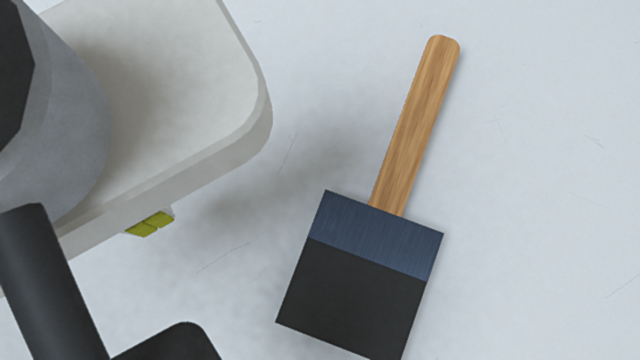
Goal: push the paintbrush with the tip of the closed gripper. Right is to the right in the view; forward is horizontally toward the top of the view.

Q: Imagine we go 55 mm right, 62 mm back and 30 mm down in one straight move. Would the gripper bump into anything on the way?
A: No.
